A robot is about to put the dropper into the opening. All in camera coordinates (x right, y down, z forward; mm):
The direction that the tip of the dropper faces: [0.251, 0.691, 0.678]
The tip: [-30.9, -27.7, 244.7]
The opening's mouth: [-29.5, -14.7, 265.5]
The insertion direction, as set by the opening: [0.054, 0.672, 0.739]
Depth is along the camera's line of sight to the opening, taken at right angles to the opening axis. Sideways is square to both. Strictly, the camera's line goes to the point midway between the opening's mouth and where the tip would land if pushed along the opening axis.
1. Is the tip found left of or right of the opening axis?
Left
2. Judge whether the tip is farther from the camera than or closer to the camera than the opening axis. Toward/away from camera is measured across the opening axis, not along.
Closer
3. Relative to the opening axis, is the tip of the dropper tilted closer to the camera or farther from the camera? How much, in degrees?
Closer, 6°
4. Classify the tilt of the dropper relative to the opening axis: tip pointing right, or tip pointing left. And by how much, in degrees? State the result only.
Right, 10°
